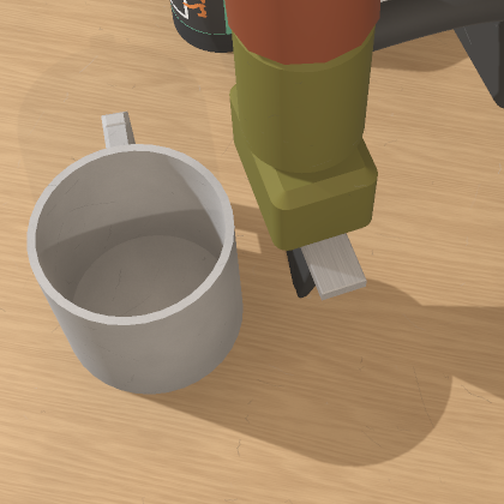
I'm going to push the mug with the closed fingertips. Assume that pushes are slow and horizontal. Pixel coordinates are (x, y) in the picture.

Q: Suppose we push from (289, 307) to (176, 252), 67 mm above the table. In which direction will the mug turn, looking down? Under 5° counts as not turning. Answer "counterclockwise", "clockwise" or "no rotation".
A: no rotation
